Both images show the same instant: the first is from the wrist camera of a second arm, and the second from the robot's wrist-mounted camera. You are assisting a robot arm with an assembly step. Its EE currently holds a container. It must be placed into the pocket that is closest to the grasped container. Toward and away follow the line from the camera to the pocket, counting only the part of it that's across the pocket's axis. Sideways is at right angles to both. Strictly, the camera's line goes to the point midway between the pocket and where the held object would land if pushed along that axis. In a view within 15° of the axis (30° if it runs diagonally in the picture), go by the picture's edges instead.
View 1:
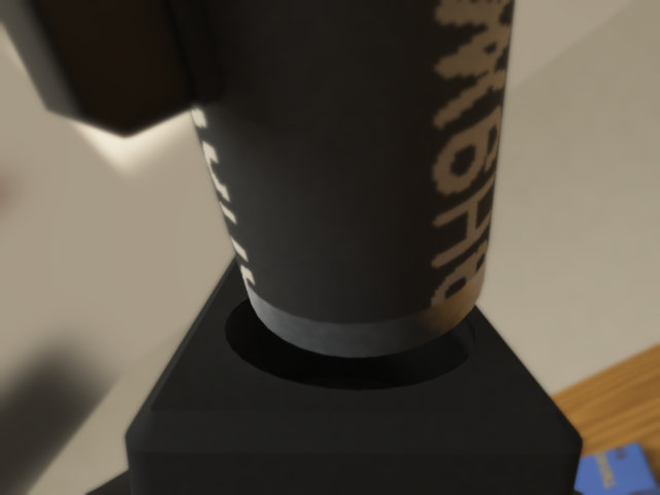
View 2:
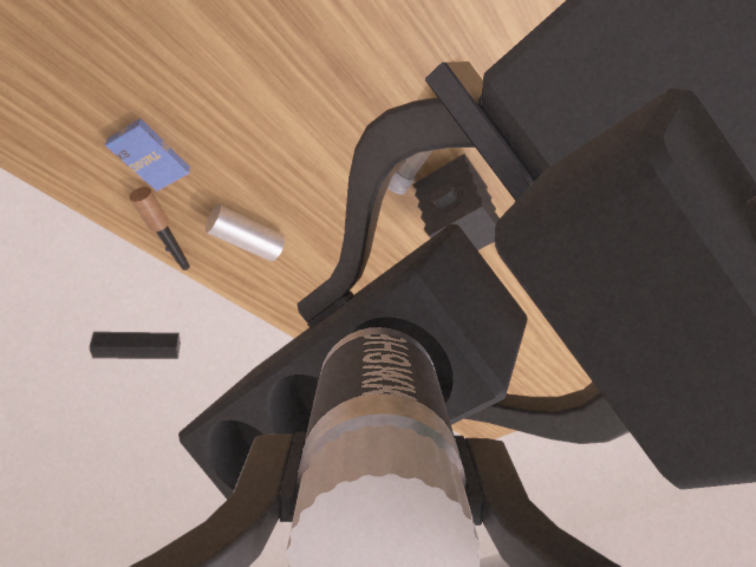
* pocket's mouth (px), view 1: (349, 320)
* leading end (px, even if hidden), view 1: (364, 277)
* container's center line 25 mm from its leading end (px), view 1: (340, 53)
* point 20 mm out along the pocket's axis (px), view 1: (355, 141)
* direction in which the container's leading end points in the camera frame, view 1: [0.12, 0.79, 0.61]
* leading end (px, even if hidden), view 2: (377, 378)
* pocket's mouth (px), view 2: (395, 371)
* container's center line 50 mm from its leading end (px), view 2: (382, 530)
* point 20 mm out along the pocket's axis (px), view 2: (362, 419)
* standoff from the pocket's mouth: 4 mm
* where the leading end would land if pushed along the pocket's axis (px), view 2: (384, 369)
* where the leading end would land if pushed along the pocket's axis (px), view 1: (362, 312)

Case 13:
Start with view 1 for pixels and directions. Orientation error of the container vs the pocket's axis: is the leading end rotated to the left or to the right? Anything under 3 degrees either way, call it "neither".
right

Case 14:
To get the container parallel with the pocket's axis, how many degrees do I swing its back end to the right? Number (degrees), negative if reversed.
7

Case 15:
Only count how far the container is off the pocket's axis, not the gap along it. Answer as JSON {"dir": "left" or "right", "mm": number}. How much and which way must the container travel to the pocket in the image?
{"dir": "left", "mm": 2}

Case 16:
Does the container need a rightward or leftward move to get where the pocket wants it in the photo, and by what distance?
Leftward, 2 mm

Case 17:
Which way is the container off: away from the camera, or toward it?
away

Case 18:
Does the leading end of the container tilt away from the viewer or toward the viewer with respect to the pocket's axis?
away

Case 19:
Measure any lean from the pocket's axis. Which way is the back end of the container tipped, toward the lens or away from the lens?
Toward the lens

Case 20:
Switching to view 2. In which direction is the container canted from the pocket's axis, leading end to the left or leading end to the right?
left

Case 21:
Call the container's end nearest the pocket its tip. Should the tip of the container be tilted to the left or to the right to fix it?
The tip should be tilted to the right.
